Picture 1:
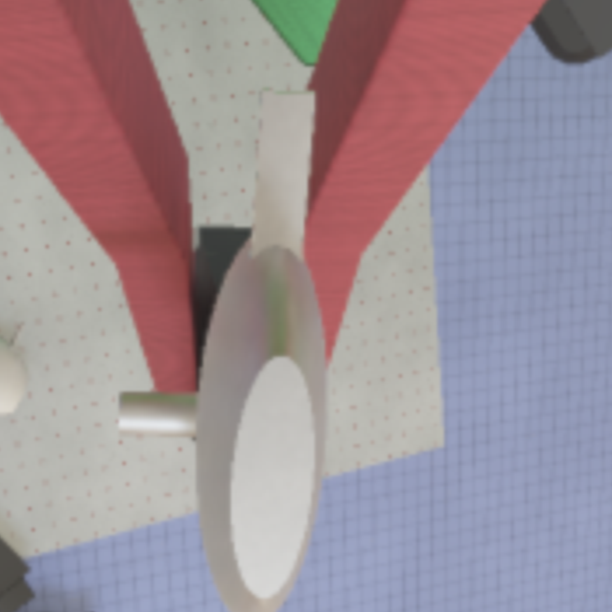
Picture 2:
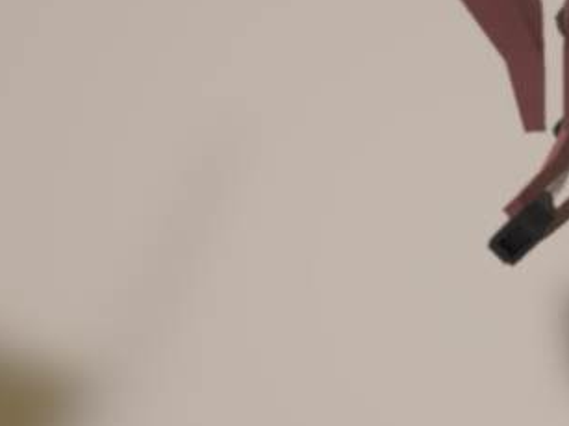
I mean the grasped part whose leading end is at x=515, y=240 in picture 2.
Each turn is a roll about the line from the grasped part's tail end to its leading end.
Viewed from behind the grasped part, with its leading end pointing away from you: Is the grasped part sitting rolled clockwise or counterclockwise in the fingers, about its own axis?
Clockwise
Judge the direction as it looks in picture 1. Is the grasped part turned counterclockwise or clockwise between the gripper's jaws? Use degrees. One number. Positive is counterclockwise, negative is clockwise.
-4
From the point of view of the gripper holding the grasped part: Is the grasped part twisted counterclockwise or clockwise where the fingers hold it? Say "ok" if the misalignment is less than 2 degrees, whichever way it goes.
Clockwise
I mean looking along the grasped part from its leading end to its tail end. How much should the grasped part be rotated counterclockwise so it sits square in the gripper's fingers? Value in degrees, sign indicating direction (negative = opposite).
-4
